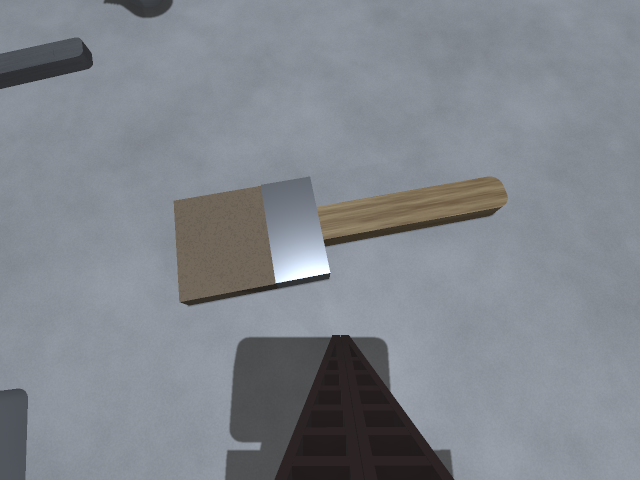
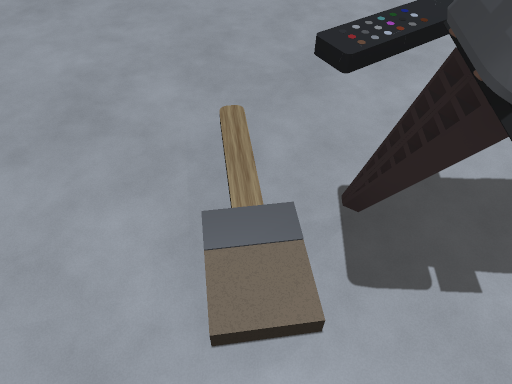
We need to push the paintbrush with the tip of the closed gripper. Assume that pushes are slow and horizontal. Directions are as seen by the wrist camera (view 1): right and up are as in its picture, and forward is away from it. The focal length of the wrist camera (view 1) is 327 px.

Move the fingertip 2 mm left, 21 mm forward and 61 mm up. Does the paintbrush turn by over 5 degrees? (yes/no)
yes

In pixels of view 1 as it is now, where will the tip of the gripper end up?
(333, 216)

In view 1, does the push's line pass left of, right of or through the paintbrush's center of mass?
Right of it
